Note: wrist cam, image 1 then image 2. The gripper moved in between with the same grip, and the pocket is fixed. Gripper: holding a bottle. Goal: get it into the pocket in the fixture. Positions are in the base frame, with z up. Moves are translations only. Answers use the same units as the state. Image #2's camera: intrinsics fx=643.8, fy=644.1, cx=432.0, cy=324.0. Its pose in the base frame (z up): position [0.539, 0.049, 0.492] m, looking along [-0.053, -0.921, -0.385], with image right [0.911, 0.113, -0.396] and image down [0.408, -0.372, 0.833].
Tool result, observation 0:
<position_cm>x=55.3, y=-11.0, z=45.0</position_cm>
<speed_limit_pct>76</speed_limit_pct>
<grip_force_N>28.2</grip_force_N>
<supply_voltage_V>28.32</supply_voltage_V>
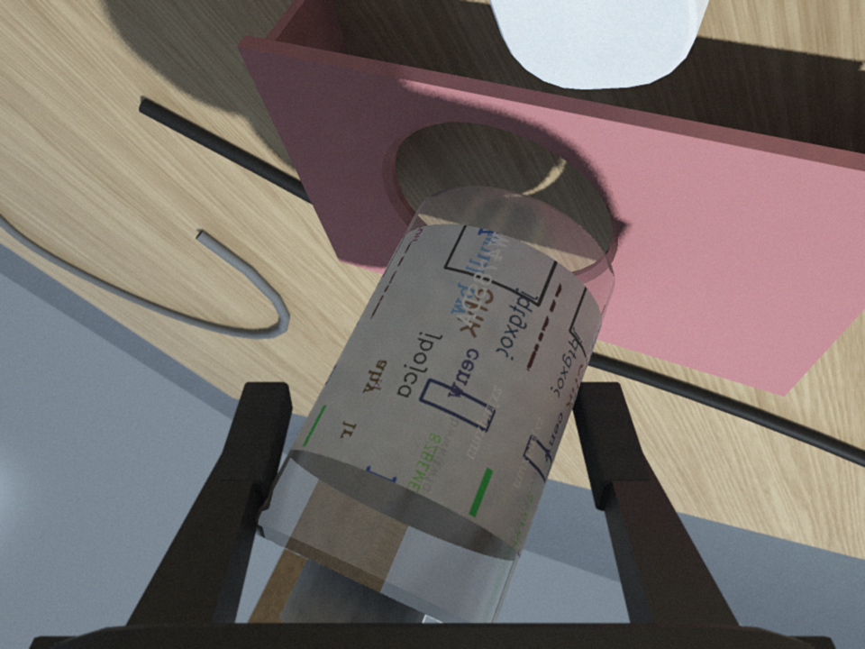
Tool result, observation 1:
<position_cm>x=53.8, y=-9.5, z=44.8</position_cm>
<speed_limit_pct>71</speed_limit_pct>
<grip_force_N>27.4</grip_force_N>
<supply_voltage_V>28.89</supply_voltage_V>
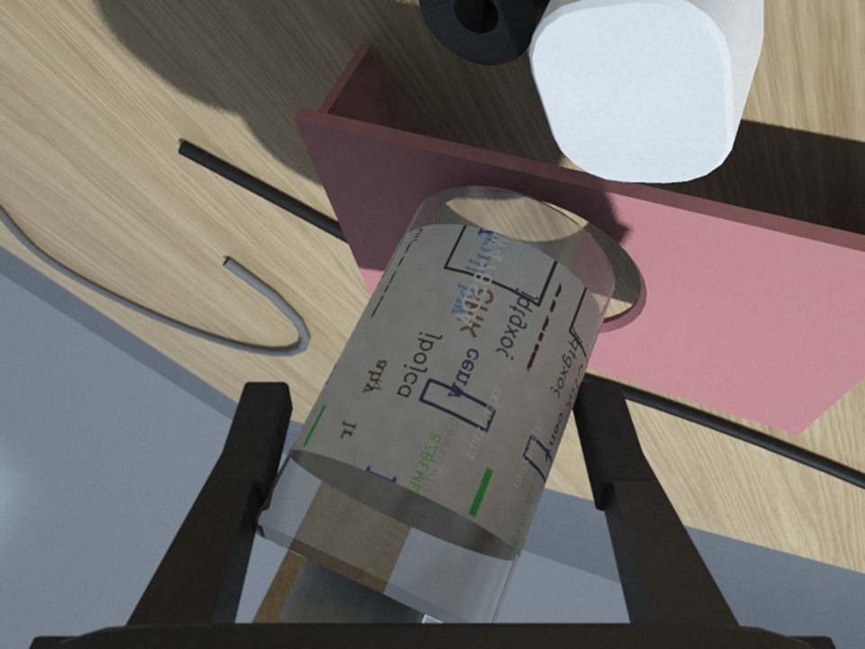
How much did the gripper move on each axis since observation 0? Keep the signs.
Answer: x=-1.5, y=1.5, z=-0.2
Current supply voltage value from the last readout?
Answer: 28.89 V
